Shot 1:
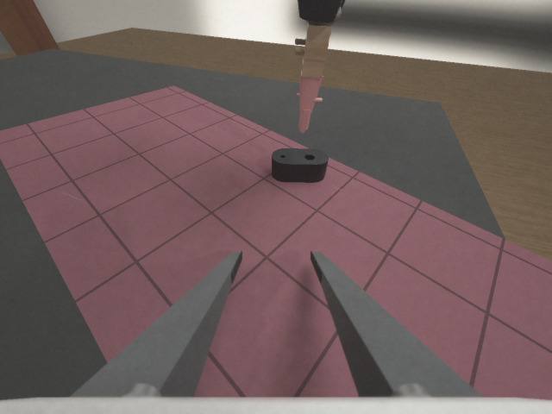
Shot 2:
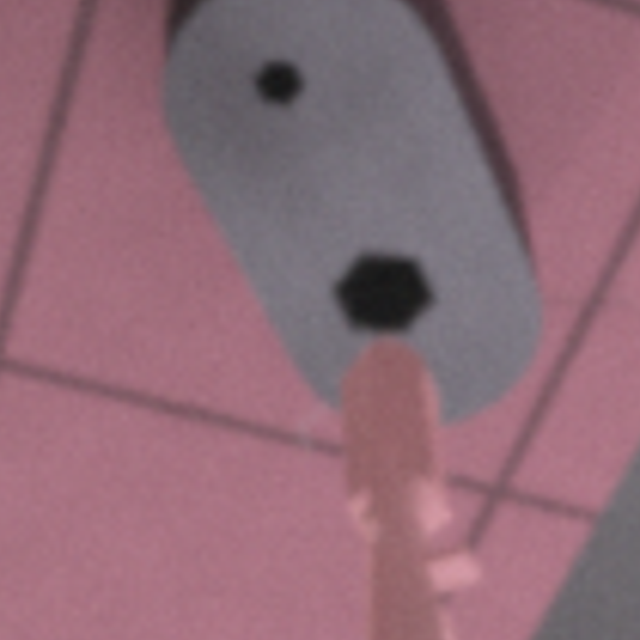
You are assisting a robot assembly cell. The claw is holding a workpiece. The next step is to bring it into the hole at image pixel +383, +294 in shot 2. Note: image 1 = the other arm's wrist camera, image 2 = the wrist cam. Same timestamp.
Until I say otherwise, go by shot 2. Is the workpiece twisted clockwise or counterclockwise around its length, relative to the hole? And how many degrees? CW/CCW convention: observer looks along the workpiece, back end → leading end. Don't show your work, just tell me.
4 deg clockwise
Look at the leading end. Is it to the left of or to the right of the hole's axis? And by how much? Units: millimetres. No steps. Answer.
0.3 mm left
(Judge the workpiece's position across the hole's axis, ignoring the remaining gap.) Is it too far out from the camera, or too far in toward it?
Too far in toward the camera, 8.5 mm.
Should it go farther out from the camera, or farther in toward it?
Farther out from the camera, 8.5 mm.
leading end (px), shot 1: (302, 132)
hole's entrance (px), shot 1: (309, 157)
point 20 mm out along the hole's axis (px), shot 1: (313, 134)
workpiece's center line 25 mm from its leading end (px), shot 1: (307, 98)
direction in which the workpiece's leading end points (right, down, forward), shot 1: [-0.06, 0.69, 0.72]
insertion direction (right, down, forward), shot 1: [-0.03, 0.70, 0.71]
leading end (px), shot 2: (385, 355)
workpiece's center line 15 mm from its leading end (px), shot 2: (396, 480)
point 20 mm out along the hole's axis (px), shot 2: (395, 433)
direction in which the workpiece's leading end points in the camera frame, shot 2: [-0.06, -0.75, 0.66]
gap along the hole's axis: 20.9 mm
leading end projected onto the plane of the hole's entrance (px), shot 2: (373, 212)
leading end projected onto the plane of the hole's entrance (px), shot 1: (299, 155)
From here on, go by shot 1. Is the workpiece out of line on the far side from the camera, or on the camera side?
On the far side from the camera, 1.0 mm.
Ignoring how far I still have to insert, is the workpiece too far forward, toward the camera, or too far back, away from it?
It's too far back.
